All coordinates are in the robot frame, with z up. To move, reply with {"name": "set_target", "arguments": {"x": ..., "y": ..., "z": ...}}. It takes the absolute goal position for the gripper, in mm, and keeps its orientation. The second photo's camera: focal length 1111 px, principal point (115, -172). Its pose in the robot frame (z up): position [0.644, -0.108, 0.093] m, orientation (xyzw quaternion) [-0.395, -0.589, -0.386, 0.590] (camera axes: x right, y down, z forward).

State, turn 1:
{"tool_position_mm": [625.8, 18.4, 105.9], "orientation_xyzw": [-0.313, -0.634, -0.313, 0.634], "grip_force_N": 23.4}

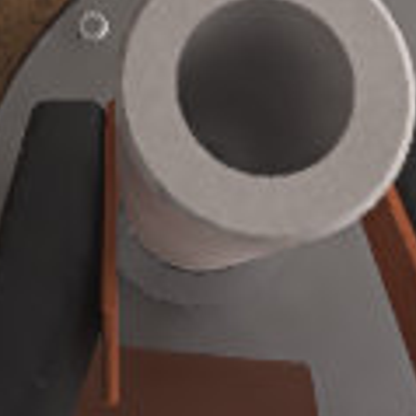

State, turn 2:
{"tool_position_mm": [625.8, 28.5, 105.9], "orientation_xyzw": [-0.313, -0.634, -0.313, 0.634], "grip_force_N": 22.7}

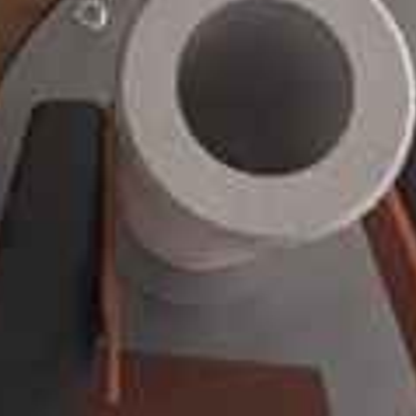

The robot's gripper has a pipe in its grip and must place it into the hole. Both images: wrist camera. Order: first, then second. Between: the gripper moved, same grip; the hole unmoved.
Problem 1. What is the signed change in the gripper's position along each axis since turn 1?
[0.0, 10.1, 0.0]
